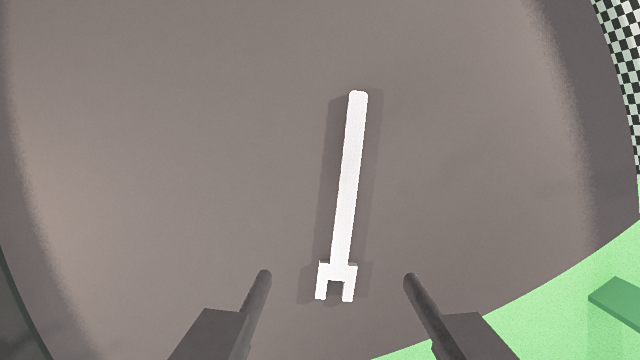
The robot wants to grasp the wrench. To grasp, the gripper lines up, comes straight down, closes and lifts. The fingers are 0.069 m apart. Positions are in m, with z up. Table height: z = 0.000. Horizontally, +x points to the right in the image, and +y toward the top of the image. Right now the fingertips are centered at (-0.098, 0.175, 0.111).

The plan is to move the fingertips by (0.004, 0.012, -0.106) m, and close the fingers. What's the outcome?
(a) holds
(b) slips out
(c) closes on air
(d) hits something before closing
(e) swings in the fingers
a

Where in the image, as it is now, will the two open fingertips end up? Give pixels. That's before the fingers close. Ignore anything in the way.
(296, 214) and (378, 217)
